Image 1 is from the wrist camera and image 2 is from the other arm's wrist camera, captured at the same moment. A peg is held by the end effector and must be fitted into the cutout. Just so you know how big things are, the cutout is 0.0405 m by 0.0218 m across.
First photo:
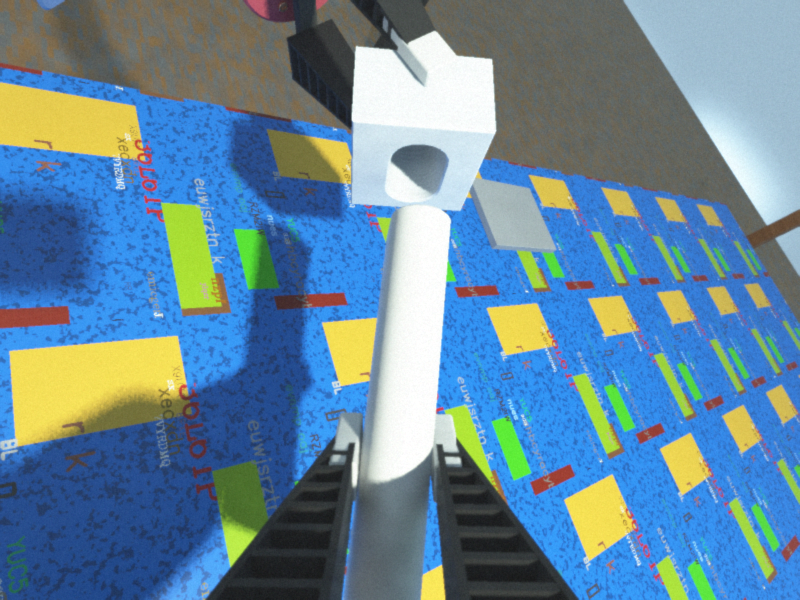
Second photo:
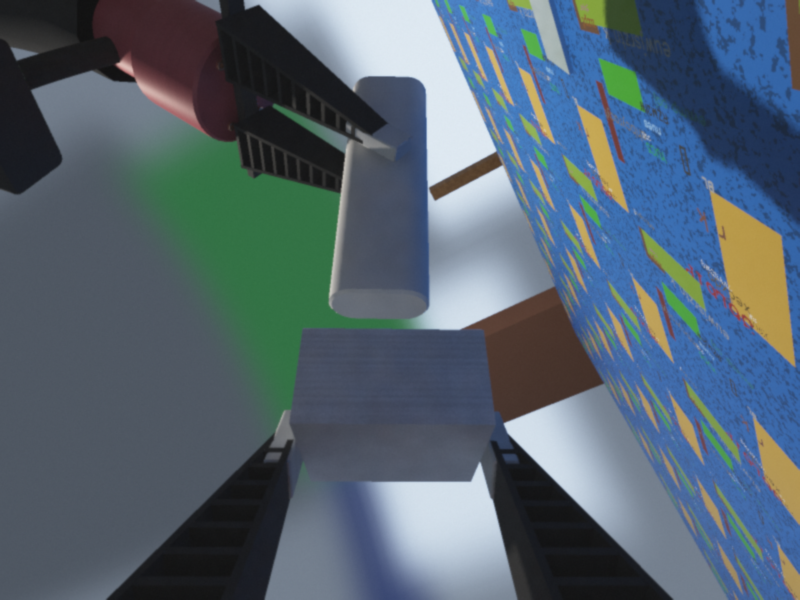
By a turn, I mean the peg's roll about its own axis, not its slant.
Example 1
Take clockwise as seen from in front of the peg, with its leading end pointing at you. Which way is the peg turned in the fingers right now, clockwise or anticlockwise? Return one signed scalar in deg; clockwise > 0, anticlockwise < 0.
-6

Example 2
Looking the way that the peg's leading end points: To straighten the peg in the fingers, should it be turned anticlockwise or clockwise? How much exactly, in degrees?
6° anticlockwise

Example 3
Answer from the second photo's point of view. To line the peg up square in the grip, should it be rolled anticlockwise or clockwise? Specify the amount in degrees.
6° clockwise

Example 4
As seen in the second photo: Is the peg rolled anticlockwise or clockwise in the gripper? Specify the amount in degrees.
6° anticlockwise
